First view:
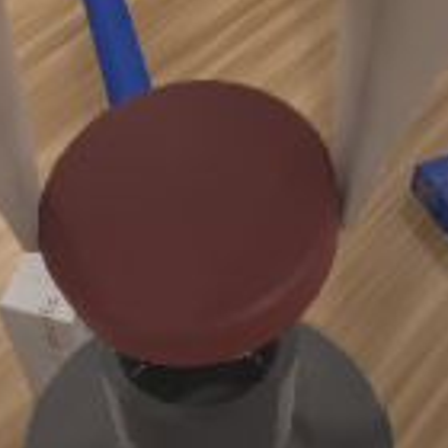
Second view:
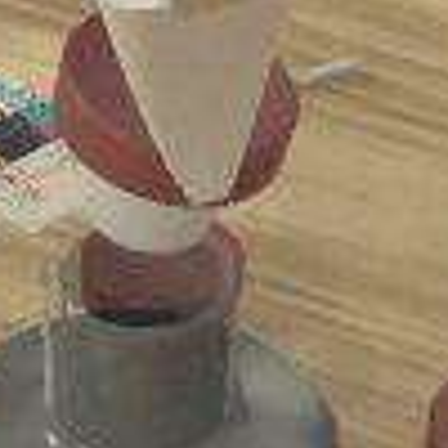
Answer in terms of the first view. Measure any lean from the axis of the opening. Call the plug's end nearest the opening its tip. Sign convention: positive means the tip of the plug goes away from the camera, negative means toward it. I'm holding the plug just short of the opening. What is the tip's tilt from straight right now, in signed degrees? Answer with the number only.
9
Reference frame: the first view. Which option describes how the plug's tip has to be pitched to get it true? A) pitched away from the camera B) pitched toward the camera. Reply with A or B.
B
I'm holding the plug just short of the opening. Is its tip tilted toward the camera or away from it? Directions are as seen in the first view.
Away from the camera.
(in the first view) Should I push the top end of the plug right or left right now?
Right
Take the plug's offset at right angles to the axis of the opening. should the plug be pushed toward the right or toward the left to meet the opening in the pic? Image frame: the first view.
toward the left
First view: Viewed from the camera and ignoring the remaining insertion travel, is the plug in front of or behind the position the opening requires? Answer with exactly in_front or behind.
in_front
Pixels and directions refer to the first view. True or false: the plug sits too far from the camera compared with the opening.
False
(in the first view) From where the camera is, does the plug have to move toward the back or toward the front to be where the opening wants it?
back
